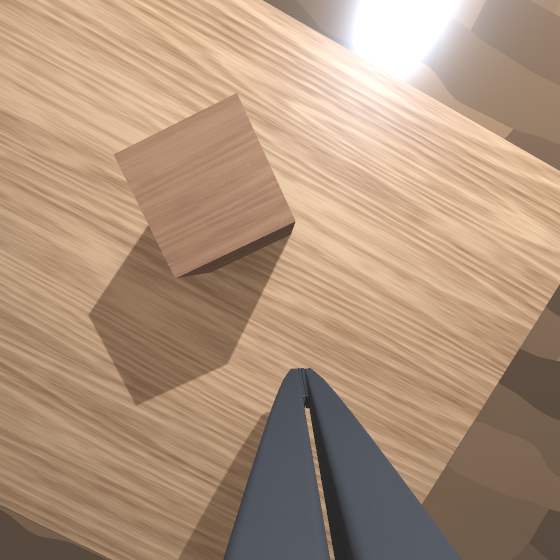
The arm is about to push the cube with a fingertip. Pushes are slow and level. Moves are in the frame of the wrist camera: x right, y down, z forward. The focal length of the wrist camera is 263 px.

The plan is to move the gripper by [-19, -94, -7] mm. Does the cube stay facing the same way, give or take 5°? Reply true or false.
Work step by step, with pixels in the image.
The push goes from [300, 373] to [269, 213].
In the image, it goes mostly up.
The center of mass is at [220, 202].
The push's line passes right of the center of mass.
Pushing up, right of the center of mass, turns it counterclockwise.
Answer: false

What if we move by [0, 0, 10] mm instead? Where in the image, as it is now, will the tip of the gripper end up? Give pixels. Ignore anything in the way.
[299, 367]

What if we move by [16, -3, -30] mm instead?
[338, 388]

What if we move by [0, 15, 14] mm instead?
[299, 388]

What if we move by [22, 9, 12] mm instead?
[332, 379]
